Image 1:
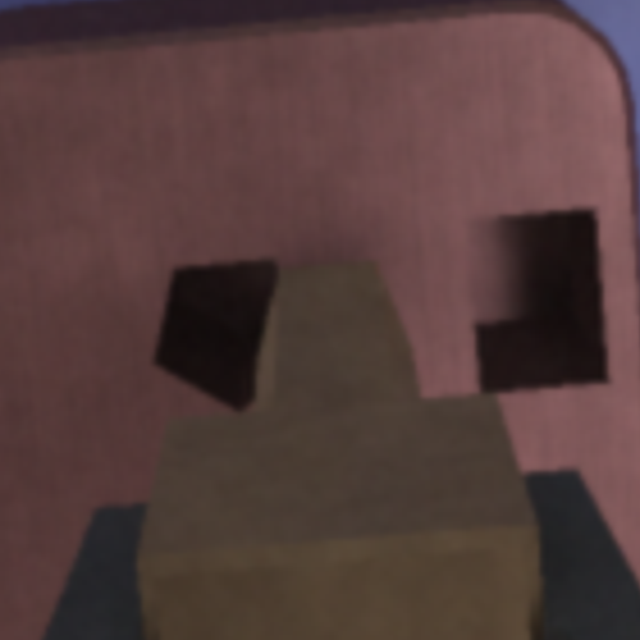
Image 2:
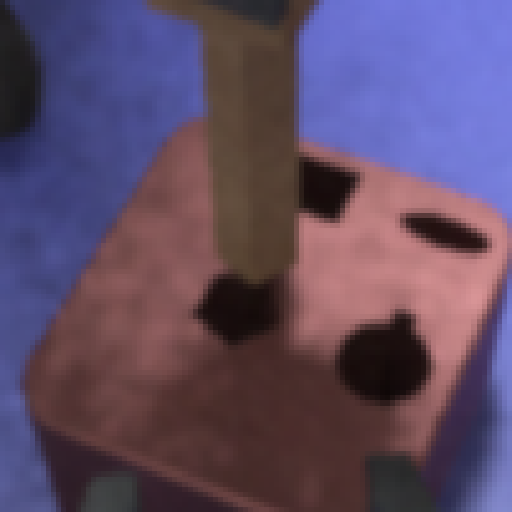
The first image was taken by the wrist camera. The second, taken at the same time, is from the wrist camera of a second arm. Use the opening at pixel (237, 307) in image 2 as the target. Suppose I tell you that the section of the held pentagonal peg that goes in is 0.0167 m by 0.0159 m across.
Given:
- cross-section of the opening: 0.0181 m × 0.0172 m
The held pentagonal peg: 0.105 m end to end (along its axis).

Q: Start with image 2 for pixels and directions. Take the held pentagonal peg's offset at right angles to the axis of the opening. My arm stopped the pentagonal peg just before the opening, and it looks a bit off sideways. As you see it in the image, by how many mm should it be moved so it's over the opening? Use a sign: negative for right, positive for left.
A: +4.7 mm

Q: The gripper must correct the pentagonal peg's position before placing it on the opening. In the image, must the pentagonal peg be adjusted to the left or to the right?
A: To the left

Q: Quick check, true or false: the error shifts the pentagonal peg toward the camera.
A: False

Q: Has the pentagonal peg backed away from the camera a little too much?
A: Yes

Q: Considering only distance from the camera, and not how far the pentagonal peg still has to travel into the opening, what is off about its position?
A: It is too far from the camera
